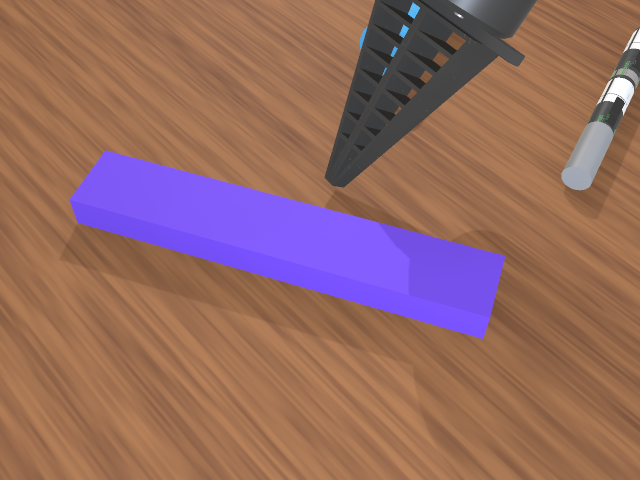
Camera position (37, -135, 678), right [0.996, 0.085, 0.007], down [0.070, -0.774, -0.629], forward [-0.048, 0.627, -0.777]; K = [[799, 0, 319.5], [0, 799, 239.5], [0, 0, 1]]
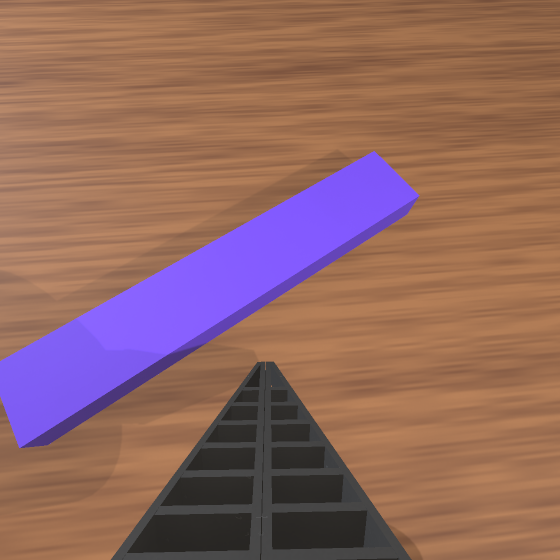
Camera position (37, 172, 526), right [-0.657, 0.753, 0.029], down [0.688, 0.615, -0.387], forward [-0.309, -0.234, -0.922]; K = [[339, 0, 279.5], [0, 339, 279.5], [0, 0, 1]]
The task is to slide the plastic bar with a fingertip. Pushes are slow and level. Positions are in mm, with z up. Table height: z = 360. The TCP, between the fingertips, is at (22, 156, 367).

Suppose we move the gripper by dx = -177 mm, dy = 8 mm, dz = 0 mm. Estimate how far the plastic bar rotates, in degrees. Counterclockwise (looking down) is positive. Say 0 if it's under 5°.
0

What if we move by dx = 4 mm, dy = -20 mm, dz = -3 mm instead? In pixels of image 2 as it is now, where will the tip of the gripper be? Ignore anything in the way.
(229, 348)

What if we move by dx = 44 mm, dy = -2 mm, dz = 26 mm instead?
(177, 453)

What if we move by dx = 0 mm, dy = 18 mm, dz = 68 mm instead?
(314, 381)

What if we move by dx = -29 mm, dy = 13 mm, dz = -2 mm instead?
(327, 343)

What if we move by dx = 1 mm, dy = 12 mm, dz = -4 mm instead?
(284, 392)
